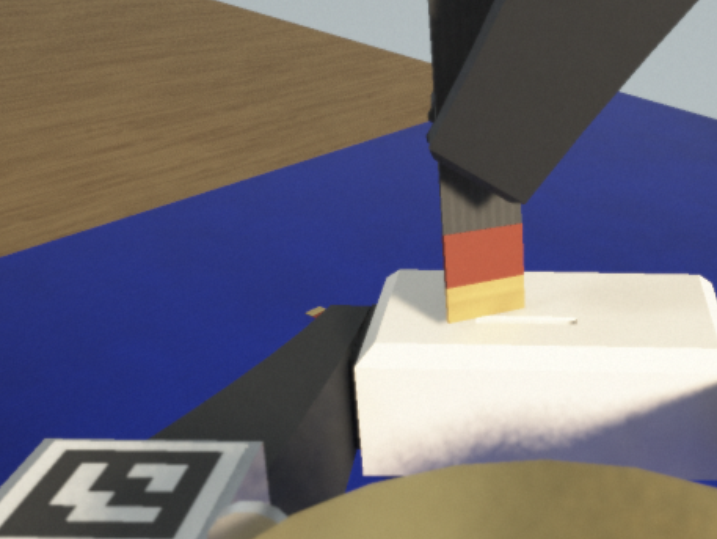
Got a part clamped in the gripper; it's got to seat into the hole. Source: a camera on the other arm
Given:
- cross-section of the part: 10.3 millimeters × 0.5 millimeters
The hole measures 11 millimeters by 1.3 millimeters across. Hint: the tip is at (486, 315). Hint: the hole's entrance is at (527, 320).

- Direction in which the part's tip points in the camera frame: [0.02, 0.94, 0.34]

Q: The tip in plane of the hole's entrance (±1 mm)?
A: Yes
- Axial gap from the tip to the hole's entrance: 0.5 mm

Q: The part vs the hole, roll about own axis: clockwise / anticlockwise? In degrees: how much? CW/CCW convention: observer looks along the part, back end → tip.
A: Anticlockwise, 36°
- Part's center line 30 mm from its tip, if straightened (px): (482, 46)

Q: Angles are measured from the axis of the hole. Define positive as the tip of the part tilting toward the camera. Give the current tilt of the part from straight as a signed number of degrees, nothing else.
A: 9
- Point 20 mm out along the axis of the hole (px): (527, 149)
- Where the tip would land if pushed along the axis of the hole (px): (486, 319)

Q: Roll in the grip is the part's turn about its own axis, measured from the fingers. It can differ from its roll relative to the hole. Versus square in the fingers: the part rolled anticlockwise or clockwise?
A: Anticlockwise

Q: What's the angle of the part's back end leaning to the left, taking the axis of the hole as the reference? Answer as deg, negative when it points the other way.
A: 2

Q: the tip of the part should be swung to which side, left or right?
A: left
